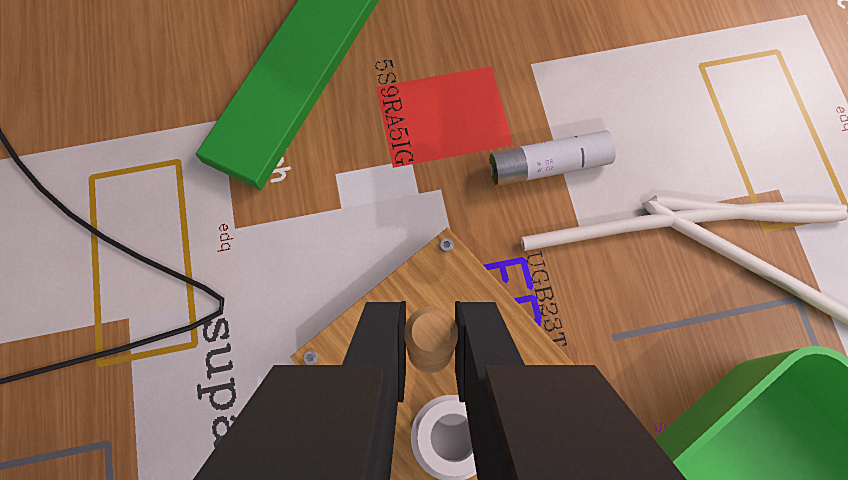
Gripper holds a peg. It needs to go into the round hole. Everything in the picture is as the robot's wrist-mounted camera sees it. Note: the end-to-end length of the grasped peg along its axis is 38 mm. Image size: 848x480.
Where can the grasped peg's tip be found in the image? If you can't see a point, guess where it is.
(430, 351)

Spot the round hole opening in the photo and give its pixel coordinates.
(453, 437)

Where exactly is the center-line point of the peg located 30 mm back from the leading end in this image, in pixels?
(430, 336)

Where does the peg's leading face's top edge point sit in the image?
(430, 335)

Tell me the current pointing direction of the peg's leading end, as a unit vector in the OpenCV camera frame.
[0.00, 0.30, 0.95]

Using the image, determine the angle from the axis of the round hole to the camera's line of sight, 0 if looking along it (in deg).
3°

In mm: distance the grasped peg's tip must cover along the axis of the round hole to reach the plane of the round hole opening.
Can't tell exactly when looking along the axis: probably 0 to 18 mm. A side view would help.

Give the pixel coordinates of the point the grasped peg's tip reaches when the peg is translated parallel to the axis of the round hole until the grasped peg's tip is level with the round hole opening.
(429, 354)

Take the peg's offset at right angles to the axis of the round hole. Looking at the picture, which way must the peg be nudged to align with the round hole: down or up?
Down

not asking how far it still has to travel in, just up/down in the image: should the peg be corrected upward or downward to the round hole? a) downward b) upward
a
